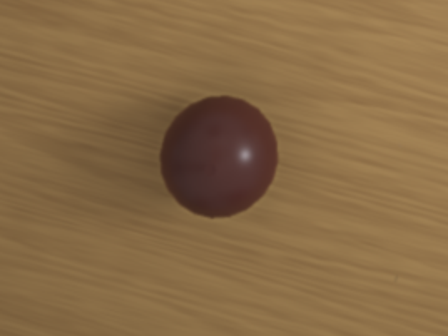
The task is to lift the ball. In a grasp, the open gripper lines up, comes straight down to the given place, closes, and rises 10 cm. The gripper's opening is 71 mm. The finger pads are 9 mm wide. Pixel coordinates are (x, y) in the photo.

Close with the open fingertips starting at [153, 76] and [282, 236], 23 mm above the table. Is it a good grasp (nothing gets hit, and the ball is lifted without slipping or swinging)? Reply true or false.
true
